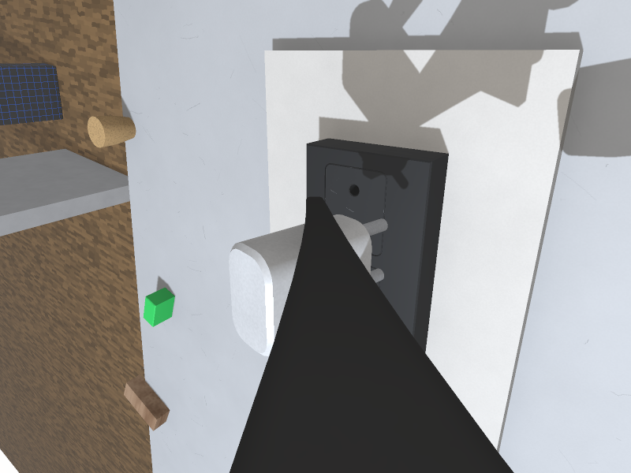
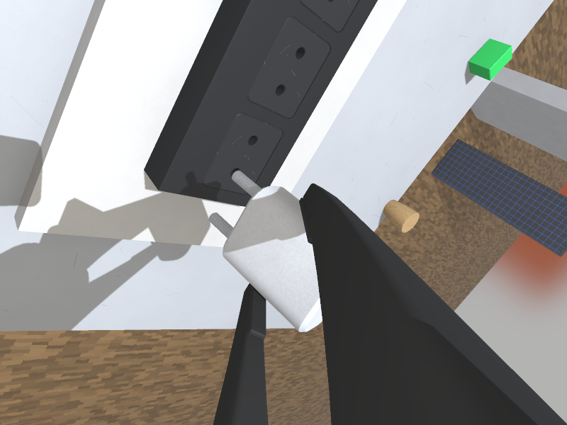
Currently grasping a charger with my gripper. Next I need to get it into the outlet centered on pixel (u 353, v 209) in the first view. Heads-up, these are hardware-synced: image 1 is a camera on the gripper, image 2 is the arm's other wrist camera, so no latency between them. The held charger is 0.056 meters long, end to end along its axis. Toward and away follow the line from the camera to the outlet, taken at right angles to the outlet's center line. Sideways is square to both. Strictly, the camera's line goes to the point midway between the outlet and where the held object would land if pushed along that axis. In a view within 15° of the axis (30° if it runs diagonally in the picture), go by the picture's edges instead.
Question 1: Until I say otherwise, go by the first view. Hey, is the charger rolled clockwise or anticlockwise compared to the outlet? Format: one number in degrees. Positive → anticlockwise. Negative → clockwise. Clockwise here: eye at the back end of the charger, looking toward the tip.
0

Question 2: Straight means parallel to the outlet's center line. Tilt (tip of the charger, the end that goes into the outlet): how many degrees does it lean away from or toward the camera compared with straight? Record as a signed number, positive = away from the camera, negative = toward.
-10°

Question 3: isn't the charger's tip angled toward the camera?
yes

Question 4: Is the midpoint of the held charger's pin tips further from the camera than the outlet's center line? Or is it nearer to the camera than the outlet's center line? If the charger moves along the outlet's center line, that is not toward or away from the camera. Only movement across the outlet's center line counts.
Nearer

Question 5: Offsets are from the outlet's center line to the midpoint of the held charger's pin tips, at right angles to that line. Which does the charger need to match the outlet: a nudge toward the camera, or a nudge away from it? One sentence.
It needs a nudge away from the camera.

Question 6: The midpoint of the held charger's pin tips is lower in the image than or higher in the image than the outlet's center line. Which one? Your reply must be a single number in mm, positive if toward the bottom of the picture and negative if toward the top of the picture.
20

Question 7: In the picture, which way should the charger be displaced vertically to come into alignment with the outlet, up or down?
Up

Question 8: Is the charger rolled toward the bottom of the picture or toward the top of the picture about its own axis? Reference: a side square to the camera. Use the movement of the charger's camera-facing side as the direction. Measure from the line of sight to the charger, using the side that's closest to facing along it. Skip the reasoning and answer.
Down

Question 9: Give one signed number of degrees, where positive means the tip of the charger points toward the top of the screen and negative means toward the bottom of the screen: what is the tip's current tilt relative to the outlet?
-9

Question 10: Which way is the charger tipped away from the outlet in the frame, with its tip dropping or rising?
dropping

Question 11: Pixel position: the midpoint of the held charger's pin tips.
(382, 249)

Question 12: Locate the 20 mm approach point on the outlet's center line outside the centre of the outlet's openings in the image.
(329, 221)

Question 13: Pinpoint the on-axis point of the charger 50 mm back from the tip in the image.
(264, 295)

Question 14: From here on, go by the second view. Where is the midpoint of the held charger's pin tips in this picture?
(223, 195)

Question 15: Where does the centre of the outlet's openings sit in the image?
(244, 157)

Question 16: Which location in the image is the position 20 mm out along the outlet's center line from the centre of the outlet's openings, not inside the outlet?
(265, 177)

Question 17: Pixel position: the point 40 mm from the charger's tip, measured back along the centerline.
(300, 263)

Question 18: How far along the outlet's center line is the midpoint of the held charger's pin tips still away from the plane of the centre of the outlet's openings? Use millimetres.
41 mm

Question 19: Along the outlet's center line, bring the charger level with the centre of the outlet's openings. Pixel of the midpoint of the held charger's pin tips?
(179, 145)

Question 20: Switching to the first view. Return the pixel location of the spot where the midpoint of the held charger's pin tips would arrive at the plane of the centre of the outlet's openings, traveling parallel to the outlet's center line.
(427, 217)
